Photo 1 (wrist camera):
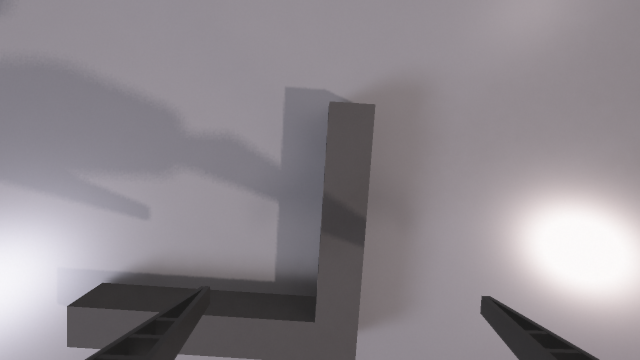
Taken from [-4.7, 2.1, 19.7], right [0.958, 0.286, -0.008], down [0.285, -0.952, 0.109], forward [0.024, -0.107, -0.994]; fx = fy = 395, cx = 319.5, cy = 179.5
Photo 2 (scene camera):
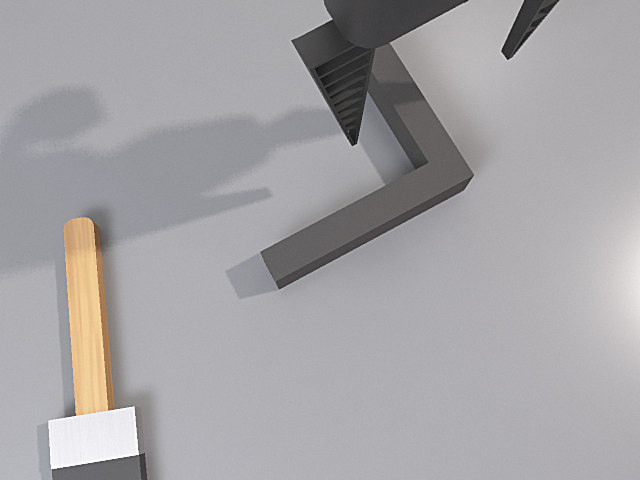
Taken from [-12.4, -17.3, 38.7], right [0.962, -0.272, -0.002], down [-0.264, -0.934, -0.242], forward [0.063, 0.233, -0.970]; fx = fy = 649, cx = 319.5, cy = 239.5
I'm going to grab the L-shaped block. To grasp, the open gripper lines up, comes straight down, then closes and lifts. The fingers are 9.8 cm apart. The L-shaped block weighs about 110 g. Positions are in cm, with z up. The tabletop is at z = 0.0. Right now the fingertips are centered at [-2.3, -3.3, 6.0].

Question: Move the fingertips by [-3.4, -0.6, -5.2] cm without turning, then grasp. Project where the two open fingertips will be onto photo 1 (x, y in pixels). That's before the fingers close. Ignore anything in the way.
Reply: [170, 244] and [369, 251]

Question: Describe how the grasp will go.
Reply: It's held firmly, and lifts cleanly.

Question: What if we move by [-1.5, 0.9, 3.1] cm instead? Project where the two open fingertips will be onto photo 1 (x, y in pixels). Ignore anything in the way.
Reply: [133, 294] and [482, 306]

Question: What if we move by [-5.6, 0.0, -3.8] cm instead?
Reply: [114, 227] and [330, 234]

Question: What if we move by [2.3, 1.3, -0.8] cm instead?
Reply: [283, 273] and [542, 282]
